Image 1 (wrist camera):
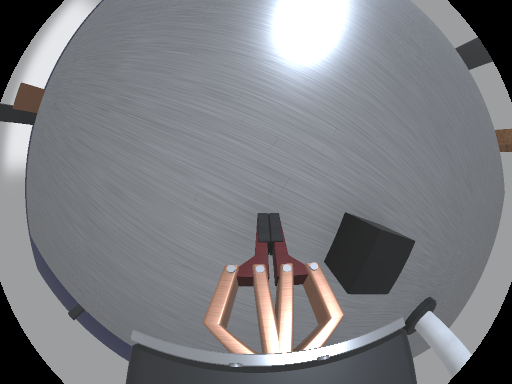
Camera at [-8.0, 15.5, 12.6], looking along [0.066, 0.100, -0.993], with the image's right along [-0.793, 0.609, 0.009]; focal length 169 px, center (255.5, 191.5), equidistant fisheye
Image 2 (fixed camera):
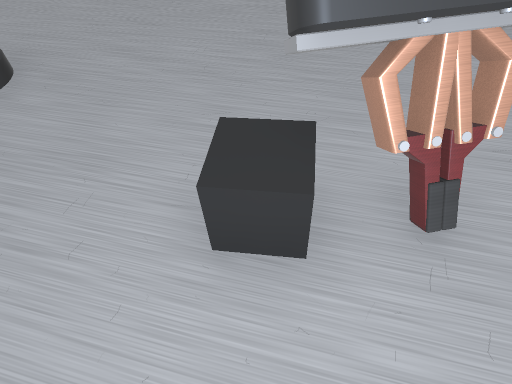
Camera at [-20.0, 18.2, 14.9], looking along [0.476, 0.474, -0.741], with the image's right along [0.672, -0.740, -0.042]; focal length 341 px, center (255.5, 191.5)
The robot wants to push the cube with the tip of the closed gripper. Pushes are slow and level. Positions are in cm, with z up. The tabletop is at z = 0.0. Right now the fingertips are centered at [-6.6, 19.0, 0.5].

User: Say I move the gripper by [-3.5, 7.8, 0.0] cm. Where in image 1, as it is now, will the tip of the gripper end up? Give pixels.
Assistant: [348, 259]

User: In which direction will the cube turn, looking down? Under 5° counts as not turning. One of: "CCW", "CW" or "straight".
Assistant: CCW

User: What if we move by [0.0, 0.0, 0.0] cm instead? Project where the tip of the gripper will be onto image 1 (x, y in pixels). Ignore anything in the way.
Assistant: [268, 220]

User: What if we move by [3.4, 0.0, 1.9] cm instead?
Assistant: [229, 257]

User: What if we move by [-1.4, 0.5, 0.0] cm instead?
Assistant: [286, 214]

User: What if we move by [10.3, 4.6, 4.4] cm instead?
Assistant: [201, 345]

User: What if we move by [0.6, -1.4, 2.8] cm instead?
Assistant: [249, 222]
